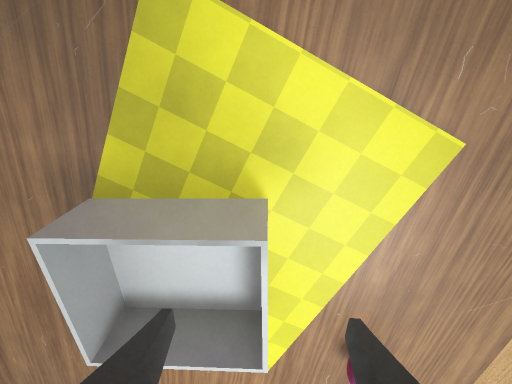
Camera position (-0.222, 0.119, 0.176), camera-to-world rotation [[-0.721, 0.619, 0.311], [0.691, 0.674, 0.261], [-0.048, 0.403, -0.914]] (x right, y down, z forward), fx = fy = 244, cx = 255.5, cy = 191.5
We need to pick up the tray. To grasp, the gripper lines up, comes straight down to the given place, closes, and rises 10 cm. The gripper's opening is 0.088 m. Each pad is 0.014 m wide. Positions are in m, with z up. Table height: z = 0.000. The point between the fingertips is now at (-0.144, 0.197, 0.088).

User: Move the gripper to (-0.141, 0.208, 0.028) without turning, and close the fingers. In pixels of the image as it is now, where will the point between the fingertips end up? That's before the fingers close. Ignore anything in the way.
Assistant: (269, 259)

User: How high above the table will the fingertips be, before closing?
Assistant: 0.028 m

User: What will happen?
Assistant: It's held firmly, and lifts cleanly.

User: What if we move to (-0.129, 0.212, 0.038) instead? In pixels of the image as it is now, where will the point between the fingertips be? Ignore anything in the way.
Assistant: (261, 281)

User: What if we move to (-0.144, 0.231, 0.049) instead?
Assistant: (295, 297)

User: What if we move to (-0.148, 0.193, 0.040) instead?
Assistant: (262, 253)

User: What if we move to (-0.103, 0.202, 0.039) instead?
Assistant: (226, 291)
